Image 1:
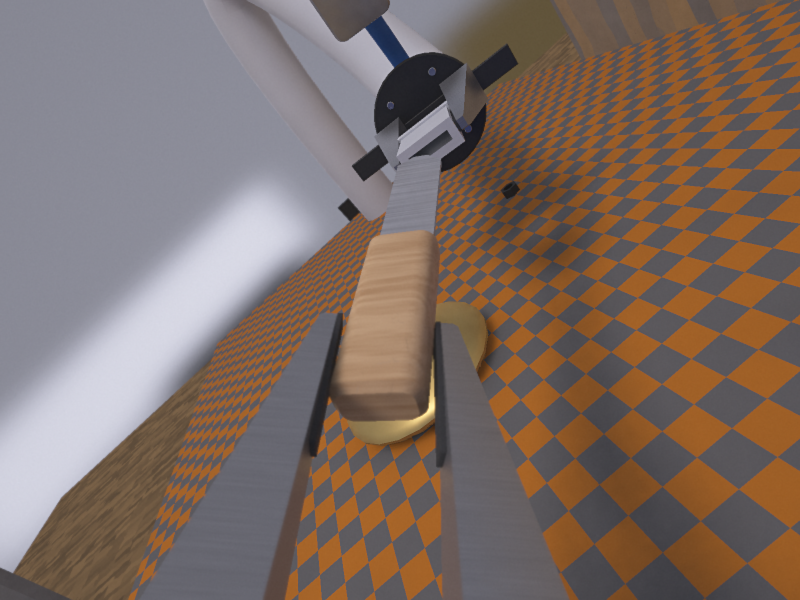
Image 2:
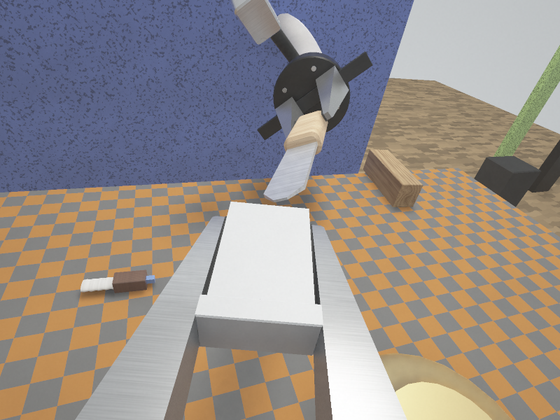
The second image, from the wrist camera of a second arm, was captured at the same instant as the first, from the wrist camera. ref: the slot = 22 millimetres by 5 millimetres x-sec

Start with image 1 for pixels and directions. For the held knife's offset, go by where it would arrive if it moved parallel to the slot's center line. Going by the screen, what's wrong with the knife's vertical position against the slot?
It's low
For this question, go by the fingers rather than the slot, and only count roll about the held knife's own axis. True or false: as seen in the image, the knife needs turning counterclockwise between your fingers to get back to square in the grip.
False
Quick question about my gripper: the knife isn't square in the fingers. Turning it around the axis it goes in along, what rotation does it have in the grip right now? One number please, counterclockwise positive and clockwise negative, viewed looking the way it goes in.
17.0°
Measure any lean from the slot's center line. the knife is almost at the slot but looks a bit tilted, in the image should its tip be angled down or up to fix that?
its tip should be angled down.
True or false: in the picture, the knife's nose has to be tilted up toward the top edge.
False
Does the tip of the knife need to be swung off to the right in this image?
No.
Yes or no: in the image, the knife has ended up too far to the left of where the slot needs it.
Yes
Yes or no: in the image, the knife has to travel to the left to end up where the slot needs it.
No
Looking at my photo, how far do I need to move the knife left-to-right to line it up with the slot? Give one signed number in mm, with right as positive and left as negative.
+4.2 mm
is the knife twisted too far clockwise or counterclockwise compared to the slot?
clockwise
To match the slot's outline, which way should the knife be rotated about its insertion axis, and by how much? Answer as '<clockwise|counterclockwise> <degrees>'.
counterclockwise 25.2
